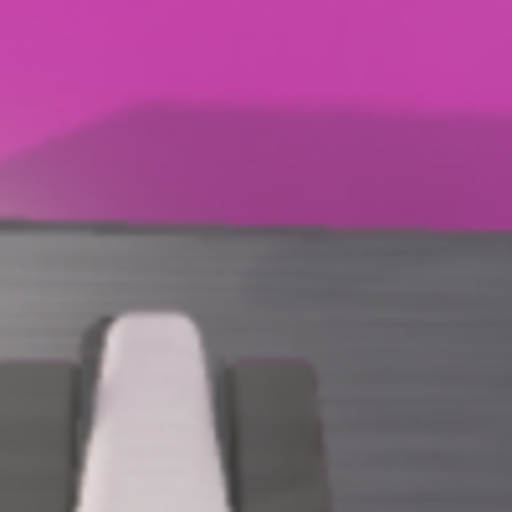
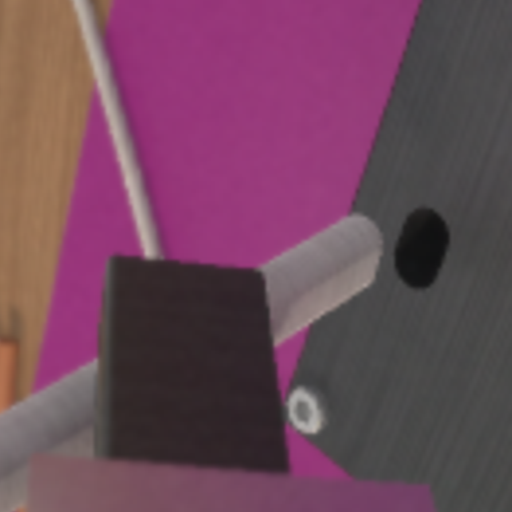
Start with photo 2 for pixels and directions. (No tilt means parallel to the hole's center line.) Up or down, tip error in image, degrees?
Up 12°
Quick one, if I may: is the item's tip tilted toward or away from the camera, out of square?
Away
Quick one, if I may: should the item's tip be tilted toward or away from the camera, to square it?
Toward
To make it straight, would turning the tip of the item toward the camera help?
Yes
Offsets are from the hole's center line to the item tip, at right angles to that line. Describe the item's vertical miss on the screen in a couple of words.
Too far up
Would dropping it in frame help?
Yes
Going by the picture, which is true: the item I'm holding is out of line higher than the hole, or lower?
higher
